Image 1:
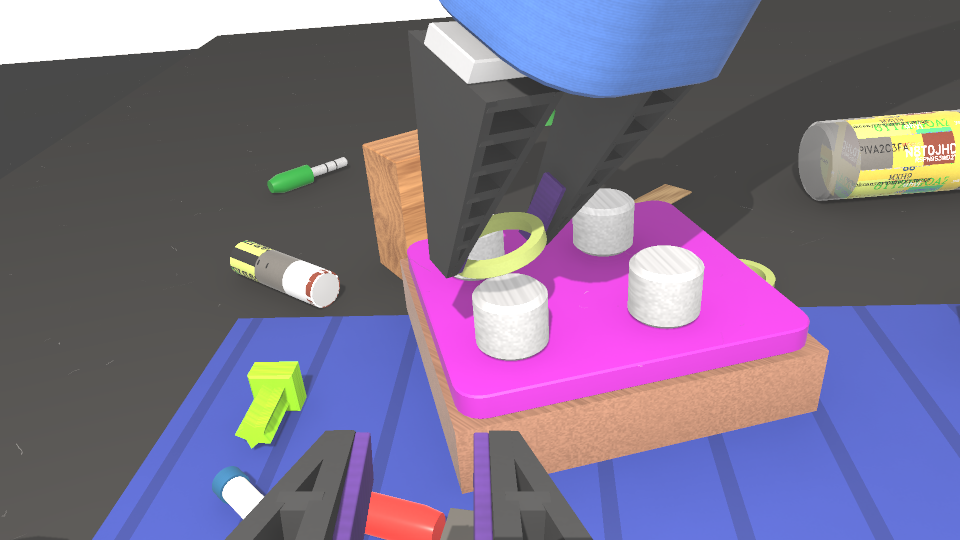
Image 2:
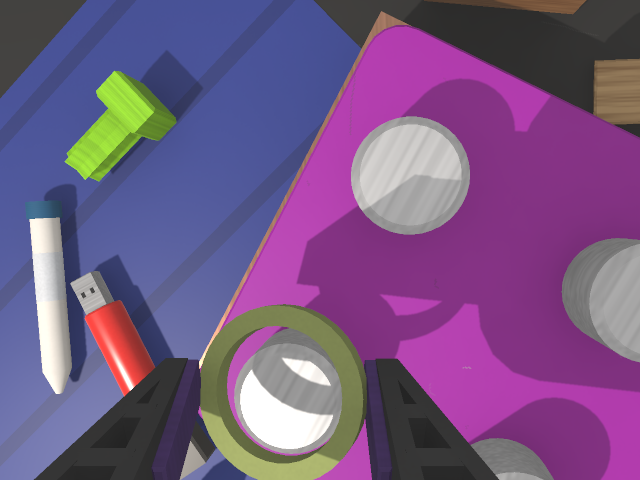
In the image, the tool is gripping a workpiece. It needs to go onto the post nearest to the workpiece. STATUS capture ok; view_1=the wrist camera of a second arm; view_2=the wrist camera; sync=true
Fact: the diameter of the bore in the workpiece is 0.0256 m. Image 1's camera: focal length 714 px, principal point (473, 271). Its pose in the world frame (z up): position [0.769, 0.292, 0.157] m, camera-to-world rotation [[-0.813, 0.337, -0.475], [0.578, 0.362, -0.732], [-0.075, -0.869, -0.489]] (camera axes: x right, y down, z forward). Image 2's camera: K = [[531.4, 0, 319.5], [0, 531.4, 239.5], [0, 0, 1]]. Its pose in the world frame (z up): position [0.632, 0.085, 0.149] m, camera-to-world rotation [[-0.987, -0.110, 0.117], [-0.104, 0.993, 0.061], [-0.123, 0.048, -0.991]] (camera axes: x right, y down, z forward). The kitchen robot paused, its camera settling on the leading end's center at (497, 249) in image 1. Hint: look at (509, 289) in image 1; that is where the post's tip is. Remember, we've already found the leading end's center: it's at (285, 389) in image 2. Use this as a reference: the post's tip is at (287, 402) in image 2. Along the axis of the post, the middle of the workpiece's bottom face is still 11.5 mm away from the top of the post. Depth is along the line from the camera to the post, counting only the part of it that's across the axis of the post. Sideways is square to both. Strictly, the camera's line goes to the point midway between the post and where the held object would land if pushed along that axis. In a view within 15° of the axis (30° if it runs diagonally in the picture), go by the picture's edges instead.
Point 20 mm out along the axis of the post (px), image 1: (506, 234)
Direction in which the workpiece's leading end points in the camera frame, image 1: [0.27, 0.82, 0.50]
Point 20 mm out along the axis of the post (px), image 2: (266, 440)
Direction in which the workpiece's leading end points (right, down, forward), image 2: [0.30, 0.06, 0.95]
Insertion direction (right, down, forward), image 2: [0.12, -0.05, 0.99]
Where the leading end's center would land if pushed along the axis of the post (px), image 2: (295, 371)
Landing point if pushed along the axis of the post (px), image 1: (499, 280)

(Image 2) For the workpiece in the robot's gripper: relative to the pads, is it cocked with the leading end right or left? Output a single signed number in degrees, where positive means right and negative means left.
18

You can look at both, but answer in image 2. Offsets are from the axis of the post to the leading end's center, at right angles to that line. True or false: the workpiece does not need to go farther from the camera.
False

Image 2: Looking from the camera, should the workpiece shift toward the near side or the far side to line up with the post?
Far side

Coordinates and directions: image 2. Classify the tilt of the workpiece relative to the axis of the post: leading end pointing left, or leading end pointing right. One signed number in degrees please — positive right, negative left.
12

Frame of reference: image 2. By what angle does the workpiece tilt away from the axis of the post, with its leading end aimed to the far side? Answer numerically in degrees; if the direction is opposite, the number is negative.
1
